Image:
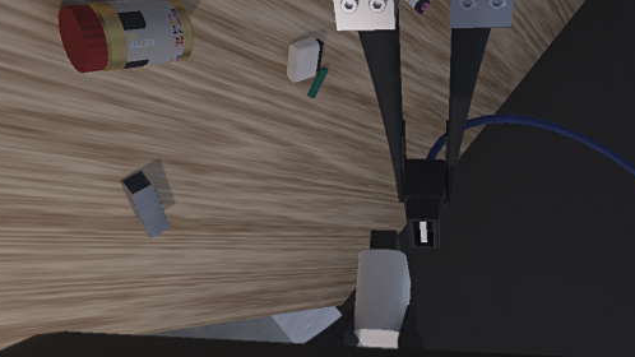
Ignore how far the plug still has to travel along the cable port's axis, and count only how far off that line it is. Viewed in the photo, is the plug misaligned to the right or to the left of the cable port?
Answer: Left
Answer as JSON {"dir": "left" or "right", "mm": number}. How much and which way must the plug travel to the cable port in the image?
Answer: {"dir": "right", "mm": 11.6}
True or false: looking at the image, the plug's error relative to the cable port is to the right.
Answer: False
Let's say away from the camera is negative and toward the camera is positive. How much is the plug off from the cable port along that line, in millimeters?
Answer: +51.3 mm
